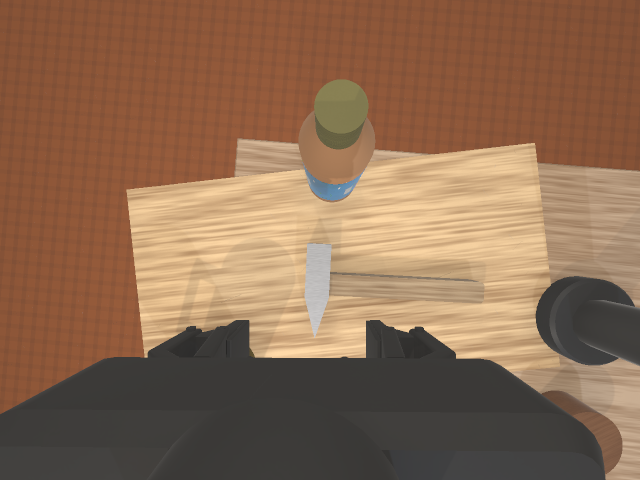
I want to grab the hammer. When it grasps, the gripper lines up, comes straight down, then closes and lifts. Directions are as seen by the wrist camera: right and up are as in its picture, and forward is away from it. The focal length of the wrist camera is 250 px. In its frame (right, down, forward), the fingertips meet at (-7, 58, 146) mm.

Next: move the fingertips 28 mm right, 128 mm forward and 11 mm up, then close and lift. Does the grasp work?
No

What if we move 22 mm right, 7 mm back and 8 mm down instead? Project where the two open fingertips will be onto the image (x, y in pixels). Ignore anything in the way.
(285, 357) and (407, 358)

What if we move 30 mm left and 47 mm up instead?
(198, 258) and (314, 258)

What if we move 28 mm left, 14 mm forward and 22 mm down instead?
(211, 364) and (317, 364)

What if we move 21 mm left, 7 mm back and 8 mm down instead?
(208, 357) and (330, 358)

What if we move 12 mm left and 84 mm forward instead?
(262, 303) and (336, 303)

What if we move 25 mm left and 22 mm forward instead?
(221, 326) and (322, 326)

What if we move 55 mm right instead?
(342, 339) and (459, 339)
